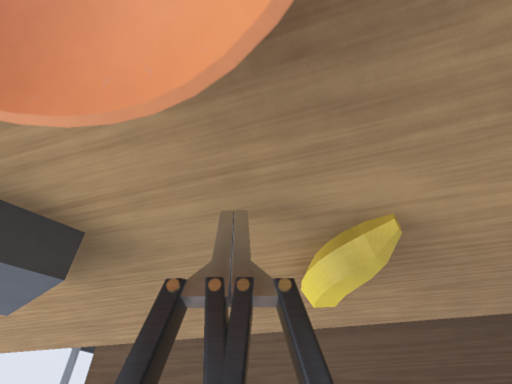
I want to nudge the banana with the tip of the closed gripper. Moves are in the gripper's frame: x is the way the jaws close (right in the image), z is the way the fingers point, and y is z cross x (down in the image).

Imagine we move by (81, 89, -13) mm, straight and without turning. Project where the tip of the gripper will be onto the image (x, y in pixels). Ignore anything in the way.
(361, 307)

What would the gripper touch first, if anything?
The banana
